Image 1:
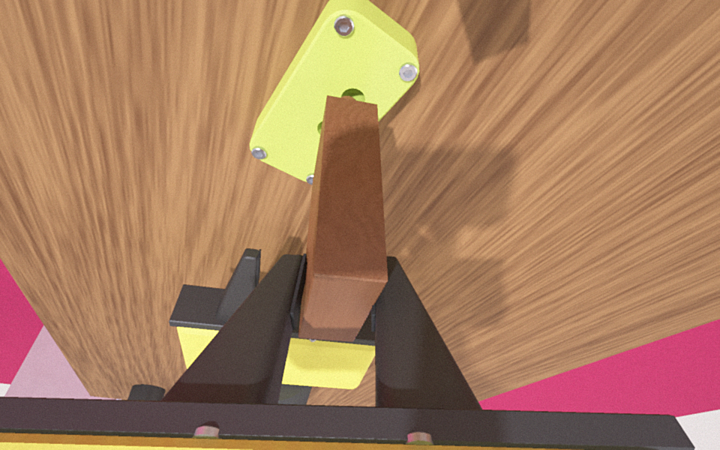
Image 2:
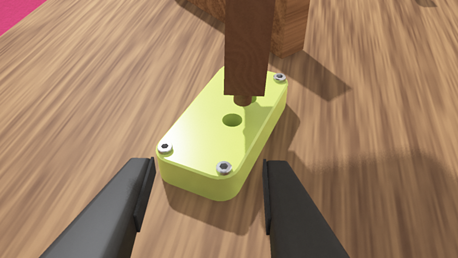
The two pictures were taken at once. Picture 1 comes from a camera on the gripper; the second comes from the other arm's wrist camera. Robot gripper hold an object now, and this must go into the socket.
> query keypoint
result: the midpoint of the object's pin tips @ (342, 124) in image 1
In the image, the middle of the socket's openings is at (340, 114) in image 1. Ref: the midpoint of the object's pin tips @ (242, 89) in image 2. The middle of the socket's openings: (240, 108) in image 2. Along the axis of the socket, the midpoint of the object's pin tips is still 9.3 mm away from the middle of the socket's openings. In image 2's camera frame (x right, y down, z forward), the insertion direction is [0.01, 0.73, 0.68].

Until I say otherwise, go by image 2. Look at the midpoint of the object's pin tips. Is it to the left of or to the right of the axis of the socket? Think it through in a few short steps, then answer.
Leading end at (242, 89), socket at (240, 108)
Gap along the axis ≈ 9.3 mm
Pushed straight in, it lands at (242, 105)
Its miss has a component of 2.1 px to the right
Scale that way ≈ 2.08 px/mm
Offset = 2.1 / 2.08 = 1.0 mm
Final answer: right
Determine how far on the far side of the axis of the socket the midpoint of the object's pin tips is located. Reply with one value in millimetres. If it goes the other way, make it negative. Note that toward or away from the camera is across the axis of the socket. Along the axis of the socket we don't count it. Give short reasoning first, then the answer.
Image 2: leading end at (242, 89), socket at (240, 108)
Image 1: leading end at (342, 124), socket at (340, 114)
Let g be the gap along the axis, d the offset away from image 2's camera, and s the offset to the right in image 2
s ≈ 1.0 mm
In image 2 it looks 8.9 mm out along the axis: 0.77 g + 0.64 d = 8.9
In image 1 it looks 3.5 mm out along the axis: 0.6 g - 0.8 d + 0.08 s = 3.5
Solving: g = 9.3 mm, d = 2.7 mm
Final answer: 2.7
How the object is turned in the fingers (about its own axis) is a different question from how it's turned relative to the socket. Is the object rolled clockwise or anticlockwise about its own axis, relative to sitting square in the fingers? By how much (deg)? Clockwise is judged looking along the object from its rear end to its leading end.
13° clockwise
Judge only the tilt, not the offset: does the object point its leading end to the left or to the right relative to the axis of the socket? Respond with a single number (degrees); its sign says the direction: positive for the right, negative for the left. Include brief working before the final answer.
Leading end at (242, 89)
30 mm back along its center line: (246, 31)
If it were straight, that would be at (243, 30)
The difference has a component of 2.6 px to the right
At about 2.43 px/mm, that's 2.6 / 2.43 = 1.1 mm
Its rear end leans asin(1.1 / 30) = 2° that way, so its leading end points to the left
Final answer: -2
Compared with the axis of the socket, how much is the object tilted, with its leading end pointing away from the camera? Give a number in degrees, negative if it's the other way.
0
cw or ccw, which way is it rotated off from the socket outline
ccw
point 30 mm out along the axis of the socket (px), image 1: (335, 167)
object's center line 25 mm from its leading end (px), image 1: (341, 171)
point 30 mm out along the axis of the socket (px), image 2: (240, 54)
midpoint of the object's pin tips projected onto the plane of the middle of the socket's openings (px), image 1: (343, 109)
